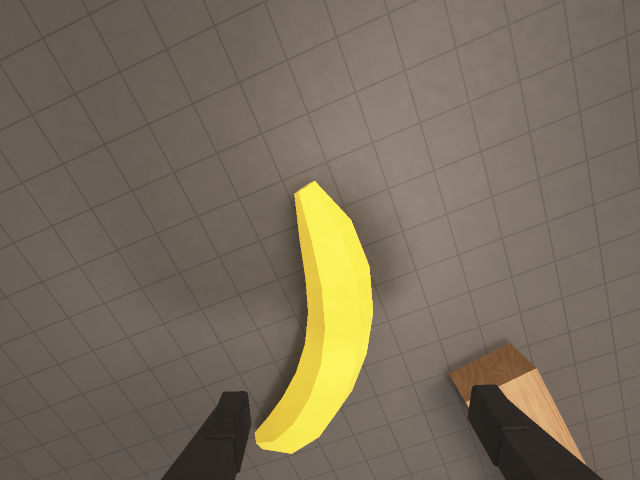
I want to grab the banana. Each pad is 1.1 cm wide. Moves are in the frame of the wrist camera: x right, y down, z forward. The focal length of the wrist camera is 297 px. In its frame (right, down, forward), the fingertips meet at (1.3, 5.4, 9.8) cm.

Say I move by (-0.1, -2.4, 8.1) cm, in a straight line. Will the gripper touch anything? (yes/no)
yes

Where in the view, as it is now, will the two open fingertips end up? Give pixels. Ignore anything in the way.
(280, 292) and (399, 289)
